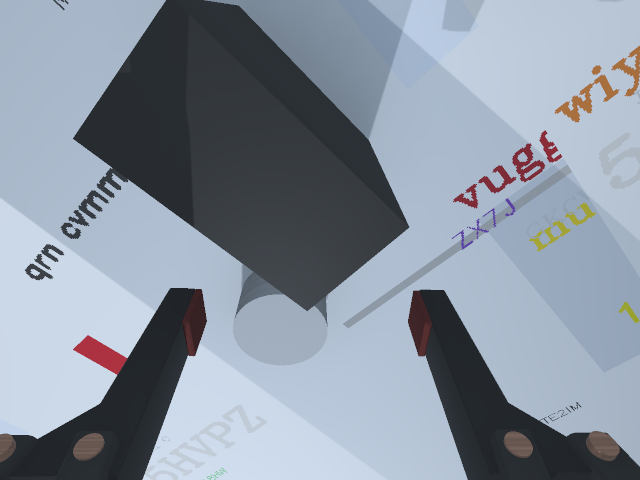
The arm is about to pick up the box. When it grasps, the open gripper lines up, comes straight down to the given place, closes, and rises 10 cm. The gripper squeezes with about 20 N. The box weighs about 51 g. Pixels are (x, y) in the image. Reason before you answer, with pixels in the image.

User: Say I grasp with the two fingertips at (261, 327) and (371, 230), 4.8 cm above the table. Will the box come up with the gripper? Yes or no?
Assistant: Way in: clear.
Between the pads: nothing. They close 0.4 cm to the side of it.
Answer: No
